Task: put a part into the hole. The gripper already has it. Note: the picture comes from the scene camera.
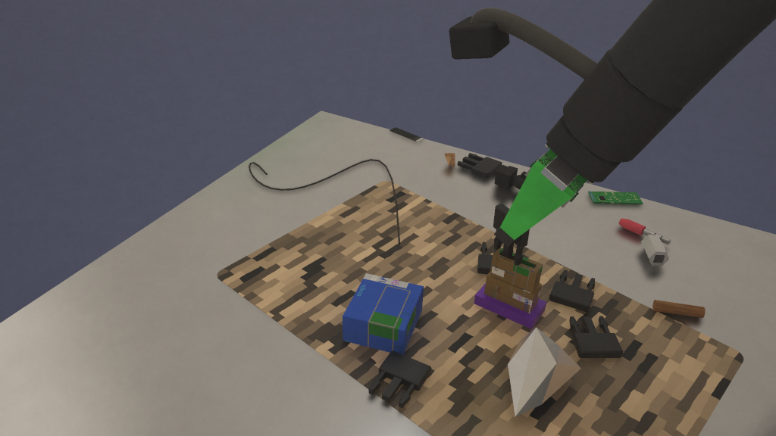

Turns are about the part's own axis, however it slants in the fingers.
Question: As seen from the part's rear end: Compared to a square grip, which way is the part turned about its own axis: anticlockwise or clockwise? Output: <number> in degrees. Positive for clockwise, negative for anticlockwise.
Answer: 23
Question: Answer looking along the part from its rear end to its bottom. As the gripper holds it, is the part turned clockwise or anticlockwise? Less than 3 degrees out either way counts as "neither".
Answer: clockwise
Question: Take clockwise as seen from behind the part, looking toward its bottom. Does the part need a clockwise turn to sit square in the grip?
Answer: no
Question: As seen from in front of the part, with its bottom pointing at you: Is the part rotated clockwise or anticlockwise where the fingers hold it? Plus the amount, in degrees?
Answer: 23 degrees anticlockwise
